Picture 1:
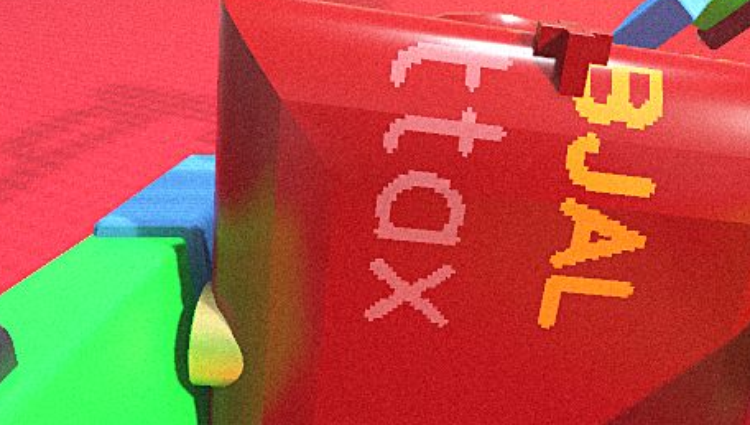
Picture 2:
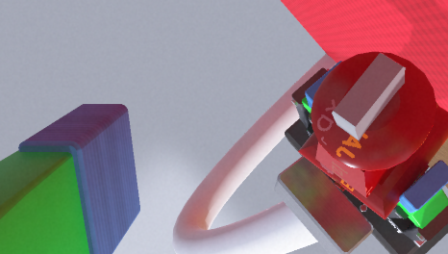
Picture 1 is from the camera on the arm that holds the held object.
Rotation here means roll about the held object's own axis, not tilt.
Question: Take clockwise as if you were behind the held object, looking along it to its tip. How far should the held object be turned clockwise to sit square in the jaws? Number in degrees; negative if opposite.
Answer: -9

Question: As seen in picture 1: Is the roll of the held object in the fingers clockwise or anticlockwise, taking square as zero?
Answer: Clockwise

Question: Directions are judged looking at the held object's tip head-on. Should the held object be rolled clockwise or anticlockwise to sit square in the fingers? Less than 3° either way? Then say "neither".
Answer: Clockwise

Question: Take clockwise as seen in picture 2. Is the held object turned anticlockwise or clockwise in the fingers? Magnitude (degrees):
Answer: 9° anticlockwise
